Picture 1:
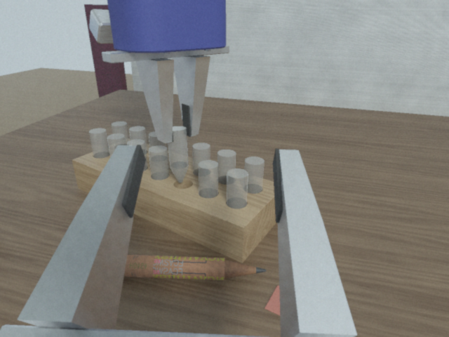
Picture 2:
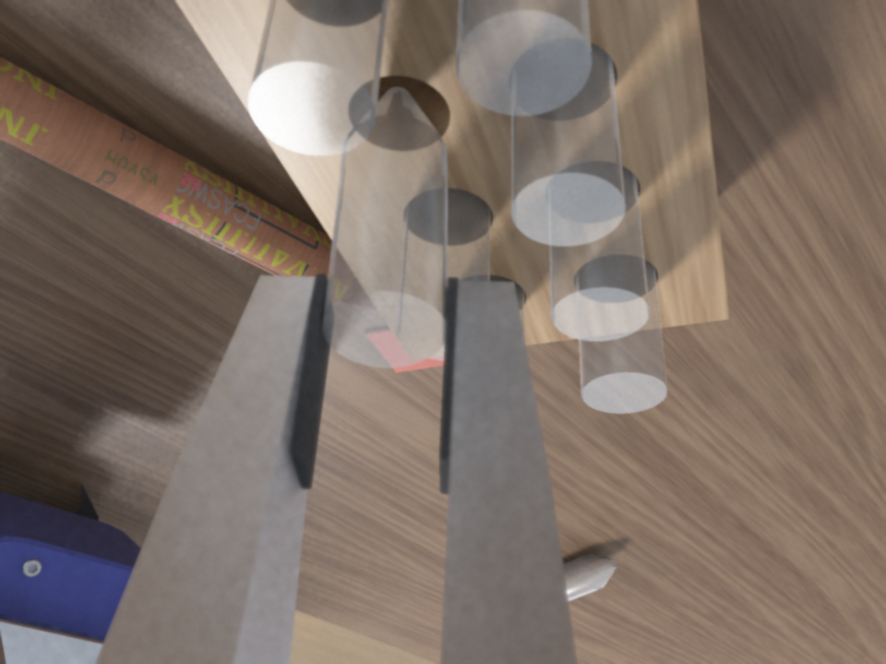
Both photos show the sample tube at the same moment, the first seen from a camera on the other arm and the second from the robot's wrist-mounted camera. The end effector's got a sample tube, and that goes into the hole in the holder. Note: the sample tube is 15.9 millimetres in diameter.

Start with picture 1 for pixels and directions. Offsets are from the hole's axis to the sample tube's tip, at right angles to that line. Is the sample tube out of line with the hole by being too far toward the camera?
No
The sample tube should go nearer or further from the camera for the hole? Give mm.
Nearer, 3.6 mm.
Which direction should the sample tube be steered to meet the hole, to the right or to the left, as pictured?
It should be steered to the right.
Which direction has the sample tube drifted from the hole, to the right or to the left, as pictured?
It has drifted to the left.
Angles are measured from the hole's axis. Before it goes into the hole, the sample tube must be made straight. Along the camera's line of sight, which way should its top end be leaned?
Toward the camera
